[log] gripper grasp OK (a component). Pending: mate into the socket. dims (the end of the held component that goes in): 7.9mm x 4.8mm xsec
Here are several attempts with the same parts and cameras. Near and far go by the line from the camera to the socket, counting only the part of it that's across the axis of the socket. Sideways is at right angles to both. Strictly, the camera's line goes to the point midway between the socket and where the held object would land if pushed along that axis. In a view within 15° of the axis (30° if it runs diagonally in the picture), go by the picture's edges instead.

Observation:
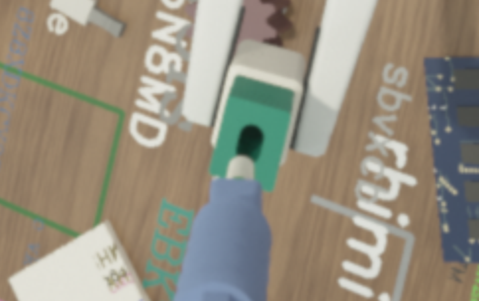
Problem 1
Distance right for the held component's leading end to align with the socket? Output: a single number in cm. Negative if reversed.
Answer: 0.0

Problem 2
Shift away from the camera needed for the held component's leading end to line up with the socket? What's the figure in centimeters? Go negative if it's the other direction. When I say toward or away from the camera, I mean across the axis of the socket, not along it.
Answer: 0.0

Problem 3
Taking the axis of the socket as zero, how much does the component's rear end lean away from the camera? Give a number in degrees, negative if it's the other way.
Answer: 0

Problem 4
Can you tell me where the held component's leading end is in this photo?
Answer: (241, 176)

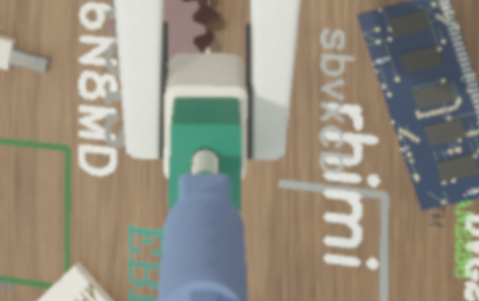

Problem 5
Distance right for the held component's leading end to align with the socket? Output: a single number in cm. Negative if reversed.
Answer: 0.0

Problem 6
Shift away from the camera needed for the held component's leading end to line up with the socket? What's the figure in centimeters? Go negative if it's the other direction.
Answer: 0.0

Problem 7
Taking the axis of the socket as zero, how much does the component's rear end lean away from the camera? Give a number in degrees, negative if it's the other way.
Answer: 0

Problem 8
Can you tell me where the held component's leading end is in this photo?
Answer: (205, 169)

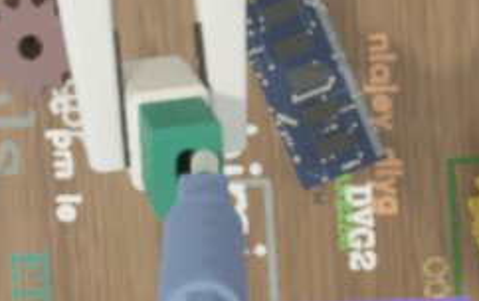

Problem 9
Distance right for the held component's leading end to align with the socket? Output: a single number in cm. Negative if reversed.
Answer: -0.3

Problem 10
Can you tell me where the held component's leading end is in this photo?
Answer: (205, 169)

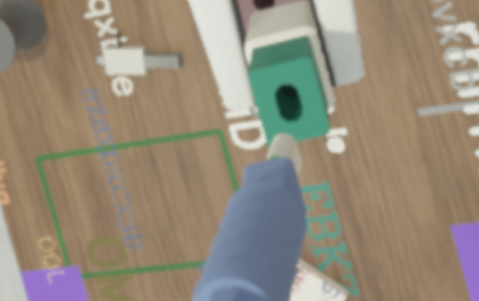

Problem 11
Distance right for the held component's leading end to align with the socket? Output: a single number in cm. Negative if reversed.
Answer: 0.0

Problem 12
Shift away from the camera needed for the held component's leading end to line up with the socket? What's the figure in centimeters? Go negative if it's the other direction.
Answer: 0.0

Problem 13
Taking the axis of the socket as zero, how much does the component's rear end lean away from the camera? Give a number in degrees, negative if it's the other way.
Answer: +2

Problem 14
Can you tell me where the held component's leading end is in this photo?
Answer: (287, 153)

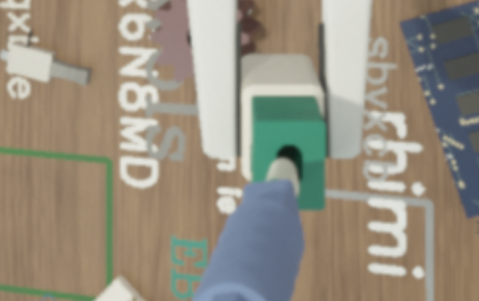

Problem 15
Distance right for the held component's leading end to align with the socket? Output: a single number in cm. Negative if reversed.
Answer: +0.1

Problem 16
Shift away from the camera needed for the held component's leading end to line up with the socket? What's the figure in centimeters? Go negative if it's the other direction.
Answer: -0.1

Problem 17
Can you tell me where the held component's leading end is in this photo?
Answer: (285, 178)

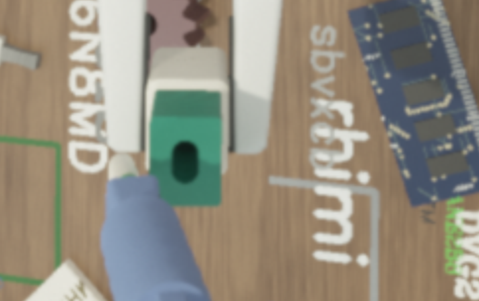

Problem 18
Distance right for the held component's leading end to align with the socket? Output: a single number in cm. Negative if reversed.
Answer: +1.2

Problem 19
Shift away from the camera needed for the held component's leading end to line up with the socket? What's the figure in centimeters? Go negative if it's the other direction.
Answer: -0.3

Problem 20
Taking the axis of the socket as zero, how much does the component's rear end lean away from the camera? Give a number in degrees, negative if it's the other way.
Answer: -2

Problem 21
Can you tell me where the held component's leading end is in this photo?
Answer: (121, 173)

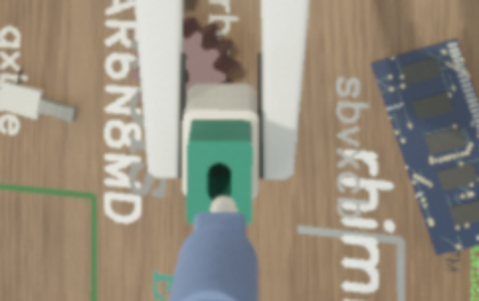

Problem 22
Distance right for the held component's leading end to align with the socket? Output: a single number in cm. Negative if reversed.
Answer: -0.1

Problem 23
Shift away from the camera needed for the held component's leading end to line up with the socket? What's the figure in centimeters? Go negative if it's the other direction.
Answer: +0.1

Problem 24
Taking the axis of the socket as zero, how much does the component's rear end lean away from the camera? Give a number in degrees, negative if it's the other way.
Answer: -4

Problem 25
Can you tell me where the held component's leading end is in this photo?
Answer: (223, 217)
